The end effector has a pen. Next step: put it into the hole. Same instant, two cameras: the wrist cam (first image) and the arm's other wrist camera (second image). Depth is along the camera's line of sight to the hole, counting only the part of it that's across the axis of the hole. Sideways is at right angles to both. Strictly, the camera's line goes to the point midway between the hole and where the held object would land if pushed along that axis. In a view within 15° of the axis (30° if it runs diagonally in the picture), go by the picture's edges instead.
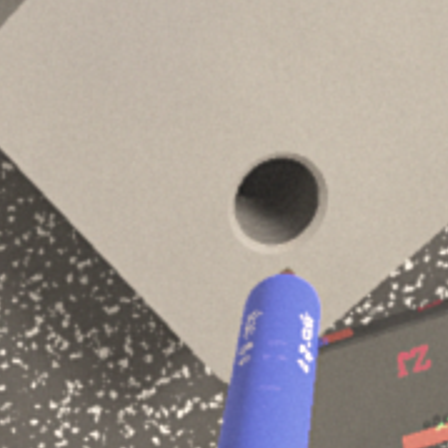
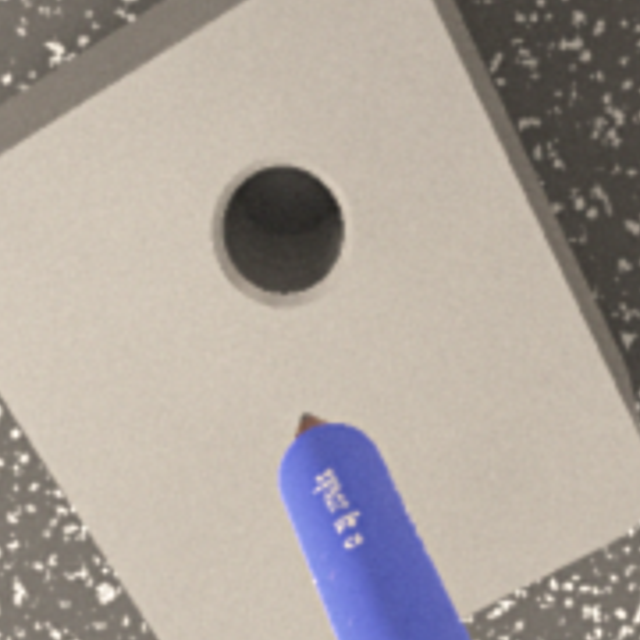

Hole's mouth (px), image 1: (277,204)
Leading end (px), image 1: (287,271)
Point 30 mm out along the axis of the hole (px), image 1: (307,281)
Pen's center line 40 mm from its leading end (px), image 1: (267,410)
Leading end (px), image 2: (305,417)
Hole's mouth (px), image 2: (283,233)
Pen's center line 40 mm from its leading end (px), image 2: (392,615)
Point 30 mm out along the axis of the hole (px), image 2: (274,329)
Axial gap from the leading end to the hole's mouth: 38.0 mm
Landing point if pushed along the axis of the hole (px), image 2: (312,287)
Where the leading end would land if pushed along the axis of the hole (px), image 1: (251,174)

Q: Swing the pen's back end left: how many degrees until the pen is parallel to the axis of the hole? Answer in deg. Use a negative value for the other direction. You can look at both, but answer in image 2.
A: +11

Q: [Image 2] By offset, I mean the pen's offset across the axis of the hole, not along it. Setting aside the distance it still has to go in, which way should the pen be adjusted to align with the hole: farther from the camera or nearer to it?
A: Nearer

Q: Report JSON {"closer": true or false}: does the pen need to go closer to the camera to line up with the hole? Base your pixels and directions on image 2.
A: {"closer": true}

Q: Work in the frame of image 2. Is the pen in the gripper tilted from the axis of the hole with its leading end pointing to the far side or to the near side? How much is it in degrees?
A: Near side, 1 degree

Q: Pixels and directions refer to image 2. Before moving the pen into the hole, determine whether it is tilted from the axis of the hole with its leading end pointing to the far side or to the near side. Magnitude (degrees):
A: Near side, 1 degree

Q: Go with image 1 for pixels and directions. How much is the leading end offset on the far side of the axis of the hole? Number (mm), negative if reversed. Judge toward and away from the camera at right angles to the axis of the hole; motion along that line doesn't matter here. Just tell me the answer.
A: -5.8
